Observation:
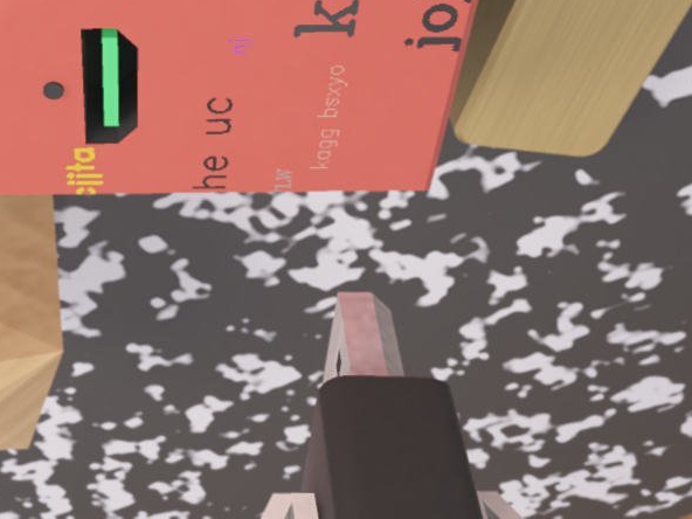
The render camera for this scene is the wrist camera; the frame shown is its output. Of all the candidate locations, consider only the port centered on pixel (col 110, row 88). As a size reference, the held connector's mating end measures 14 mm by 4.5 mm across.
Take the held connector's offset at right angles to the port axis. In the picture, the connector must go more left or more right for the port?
More left
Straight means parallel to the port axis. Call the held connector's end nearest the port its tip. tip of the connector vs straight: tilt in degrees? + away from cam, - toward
+3°
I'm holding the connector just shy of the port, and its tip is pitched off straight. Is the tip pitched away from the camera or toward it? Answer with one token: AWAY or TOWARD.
AWAY
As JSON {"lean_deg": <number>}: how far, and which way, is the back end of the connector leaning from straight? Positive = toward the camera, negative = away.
{"lean_deg": 3}
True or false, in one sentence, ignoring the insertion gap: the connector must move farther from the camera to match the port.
False, it must not move farther from the camera.
